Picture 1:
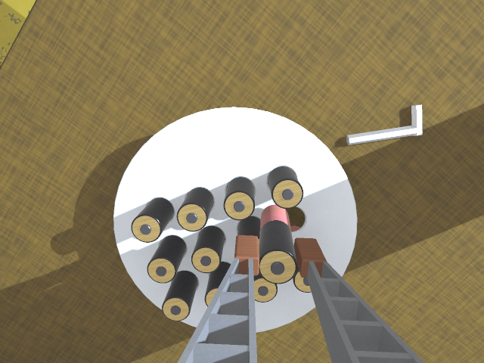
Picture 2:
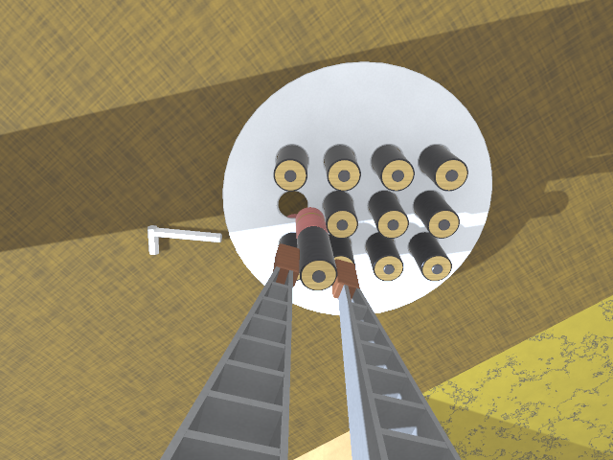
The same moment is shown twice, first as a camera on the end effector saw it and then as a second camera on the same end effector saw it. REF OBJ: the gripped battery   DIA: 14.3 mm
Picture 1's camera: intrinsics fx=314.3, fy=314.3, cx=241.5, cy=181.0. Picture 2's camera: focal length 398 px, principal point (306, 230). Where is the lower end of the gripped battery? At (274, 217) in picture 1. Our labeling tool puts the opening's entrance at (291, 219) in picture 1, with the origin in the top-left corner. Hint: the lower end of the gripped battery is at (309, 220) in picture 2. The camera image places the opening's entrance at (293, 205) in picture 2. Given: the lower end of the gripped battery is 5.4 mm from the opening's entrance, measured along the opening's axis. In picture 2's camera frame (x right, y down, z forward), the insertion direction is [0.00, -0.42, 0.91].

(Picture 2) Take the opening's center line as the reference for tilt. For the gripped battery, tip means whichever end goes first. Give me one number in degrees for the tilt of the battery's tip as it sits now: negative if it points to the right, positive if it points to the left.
+3.4°

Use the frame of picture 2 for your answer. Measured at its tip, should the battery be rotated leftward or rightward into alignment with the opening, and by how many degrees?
Rightward, 3.4°

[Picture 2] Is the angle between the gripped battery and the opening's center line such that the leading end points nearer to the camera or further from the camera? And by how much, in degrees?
nearer, 1.1°

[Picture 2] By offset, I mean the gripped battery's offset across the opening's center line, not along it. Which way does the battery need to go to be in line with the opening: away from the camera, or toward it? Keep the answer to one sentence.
It needs to go toward the camera.

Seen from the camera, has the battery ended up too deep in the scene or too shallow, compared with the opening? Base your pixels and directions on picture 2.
Too deep

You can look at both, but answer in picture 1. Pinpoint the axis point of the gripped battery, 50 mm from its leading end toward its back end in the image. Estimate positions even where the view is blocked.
(277, 267)

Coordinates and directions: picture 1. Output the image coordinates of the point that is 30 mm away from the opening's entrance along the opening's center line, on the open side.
(300, 245)

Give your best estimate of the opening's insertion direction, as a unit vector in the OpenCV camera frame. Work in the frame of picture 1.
[0.02, -0.26, 0.97]

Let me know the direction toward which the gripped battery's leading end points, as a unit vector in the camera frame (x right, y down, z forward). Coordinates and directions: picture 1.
[0.08, -0.25, 0.96]

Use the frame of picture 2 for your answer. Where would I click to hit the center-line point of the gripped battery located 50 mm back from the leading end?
(318, 275)

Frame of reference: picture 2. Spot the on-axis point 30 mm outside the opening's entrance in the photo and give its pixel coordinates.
(290, 230)

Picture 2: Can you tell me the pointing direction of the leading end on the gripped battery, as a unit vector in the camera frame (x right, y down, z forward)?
[-0.06, -0.43, 0.90]

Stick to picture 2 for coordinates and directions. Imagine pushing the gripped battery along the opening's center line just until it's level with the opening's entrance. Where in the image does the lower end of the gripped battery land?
(309, 216)

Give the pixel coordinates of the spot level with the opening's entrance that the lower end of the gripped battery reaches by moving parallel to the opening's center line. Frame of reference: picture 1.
(273, 213)

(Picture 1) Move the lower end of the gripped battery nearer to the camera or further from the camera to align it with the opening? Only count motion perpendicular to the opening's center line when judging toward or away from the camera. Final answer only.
further

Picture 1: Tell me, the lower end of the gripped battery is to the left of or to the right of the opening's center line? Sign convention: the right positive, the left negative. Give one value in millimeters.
-8.1
